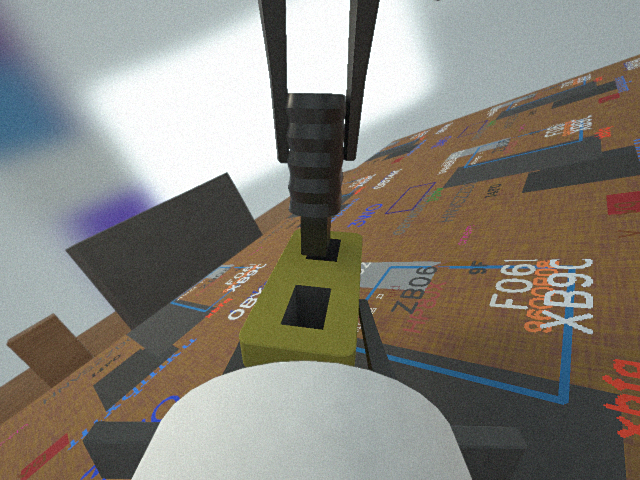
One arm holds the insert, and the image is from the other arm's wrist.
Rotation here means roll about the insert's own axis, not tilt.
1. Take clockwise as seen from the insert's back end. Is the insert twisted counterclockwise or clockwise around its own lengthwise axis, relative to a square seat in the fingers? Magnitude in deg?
Clockwise, 24°
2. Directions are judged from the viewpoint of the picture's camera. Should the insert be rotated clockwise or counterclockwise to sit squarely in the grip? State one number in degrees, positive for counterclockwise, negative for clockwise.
24
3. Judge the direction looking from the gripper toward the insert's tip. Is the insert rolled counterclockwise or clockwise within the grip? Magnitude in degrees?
Clockwise, 24°
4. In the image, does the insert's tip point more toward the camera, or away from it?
Away
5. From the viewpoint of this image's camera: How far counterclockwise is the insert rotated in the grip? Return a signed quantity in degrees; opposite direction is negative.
-24
